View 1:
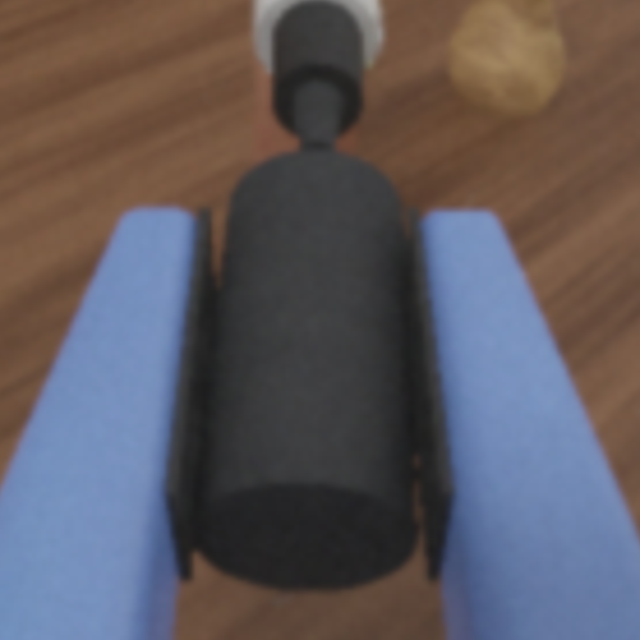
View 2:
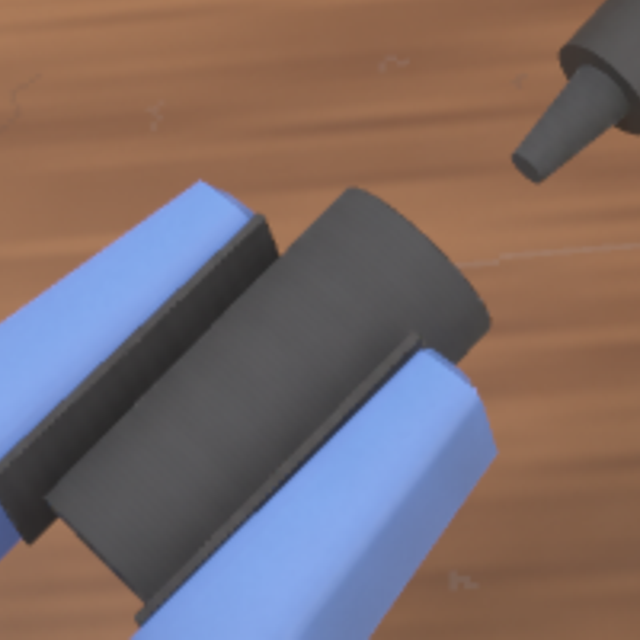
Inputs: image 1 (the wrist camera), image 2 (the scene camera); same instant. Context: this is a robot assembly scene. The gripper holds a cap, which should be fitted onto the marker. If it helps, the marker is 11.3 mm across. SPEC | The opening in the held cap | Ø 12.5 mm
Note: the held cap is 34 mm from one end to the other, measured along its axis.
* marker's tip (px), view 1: (317, 154)
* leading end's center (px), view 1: (315, 214)
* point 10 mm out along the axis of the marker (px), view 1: (318, 214)
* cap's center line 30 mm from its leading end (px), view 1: (305, 496)
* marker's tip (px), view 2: (526, 168)
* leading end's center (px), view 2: (419, 256)
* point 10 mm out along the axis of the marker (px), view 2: (445, 250)
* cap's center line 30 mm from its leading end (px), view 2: (153, 535)
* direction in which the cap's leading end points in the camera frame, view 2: [0.68, -0.67, 0.31]
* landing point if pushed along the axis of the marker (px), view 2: (520, 154)
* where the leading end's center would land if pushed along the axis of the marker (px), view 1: (315, 139)
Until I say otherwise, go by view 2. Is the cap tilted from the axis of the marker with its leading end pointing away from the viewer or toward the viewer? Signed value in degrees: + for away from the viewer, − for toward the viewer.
-5
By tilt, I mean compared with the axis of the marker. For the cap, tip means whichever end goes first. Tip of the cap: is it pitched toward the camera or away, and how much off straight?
Toward, 5°
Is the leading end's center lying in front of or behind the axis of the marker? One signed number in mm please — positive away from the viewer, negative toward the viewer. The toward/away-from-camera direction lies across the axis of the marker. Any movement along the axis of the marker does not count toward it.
-1.5
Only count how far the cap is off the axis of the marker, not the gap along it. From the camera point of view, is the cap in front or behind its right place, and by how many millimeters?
In front, 1.5 mm
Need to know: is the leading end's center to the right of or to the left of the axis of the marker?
left
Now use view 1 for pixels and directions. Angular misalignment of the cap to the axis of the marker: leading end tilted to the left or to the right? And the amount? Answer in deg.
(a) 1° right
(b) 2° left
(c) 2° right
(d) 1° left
c
